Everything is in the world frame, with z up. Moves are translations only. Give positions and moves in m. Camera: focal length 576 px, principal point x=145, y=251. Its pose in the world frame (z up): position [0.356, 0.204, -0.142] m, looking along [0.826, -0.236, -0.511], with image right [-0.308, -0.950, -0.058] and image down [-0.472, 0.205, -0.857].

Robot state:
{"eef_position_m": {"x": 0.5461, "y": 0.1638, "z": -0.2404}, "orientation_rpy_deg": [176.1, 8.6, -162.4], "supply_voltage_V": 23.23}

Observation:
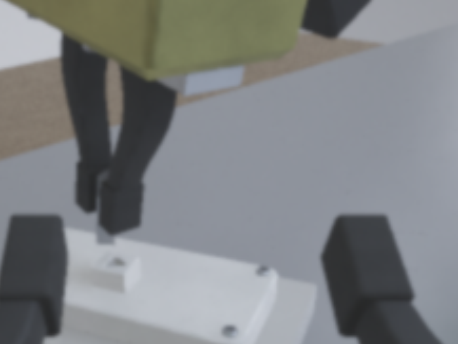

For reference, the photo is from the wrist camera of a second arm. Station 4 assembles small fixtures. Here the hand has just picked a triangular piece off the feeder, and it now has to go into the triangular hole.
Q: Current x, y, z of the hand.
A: {"x": 0.5461, "y": 0.1638, "z": -0.2404}

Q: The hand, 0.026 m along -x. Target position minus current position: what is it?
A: {"x": -0.0260, "y": 0.0000, "z": 0.0000}
